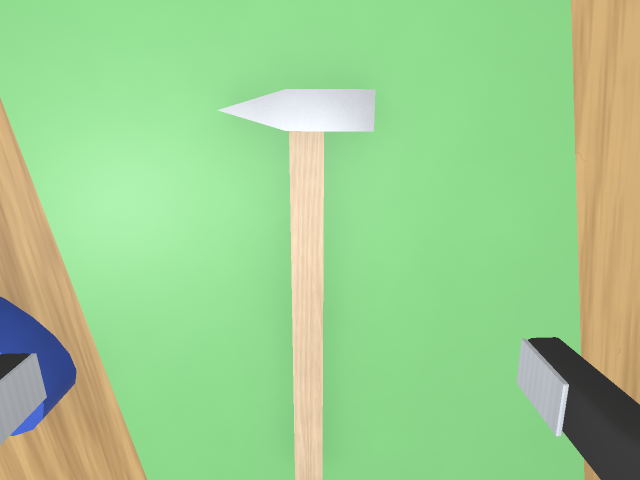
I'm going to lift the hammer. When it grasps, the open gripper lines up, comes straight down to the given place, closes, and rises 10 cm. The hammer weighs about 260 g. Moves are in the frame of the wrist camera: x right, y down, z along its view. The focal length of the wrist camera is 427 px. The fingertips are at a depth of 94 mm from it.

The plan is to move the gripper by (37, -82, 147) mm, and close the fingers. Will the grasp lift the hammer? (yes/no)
yes
